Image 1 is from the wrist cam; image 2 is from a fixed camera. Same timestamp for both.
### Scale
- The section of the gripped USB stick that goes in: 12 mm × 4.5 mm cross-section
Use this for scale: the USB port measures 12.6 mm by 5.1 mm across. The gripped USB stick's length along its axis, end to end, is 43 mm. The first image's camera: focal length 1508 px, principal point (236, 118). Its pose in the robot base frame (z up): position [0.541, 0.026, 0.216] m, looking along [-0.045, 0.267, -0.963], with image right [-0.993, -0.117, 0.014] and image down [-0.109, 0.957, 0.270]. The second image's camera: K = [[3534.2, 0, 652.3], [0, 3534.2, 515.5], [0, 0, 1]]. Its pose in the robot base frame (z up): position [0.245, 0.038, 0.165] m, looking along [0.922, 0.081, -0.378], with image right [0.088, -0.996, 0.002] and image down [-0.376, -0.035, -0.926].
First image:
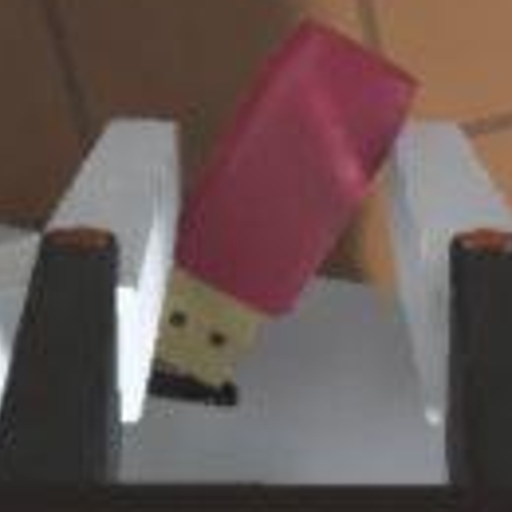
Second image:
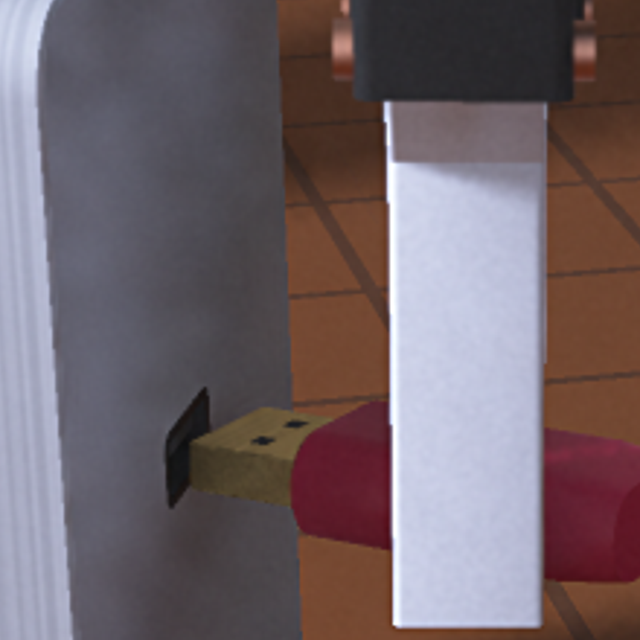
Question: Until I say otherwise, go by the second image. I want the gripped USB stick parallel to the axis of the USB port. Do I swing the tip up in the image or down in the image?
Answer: down

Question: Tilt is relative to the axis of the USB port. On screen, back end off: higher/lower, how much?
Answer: Lower, 6°

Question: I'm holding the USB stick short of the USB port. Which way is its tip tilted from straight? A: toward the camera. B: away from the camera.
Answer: B

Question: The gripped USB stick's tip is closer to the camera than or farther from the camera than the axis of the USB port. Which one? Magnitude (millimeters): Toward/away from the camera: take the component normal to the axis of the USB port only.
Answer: farther, 0.9 mm
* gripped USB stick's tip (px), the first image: (175, 359)
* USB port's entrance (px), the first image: (178, 386)
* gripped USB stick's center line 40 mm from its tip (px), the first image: (346, 78)
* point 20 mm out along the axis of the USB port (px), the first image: (206, 231)
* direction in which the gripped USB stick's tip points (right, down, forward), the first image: [-0.49, 0.83, 0.25]
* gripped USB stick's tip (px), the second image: (227, 447)
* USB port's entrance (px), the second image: (188, 446)
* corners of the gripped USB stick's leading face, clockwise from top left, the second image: (187, 442), (263, 405), (265, 452), (189, 490)
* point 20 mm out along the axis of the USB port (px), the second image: (406, 458)
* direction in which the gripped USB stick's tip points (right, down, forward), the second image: [-0.89, -0.15, 0.44]
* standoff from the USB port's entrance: 3.4 mm
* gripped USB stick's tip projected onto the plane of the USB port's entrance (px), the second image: (190, 445)
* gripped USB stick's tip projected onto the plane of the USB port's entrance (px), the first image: (171, 385)

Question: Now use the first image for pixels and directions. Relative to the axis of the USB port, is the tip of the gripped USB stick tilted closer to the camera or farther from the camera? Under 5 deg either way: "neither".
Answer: neither
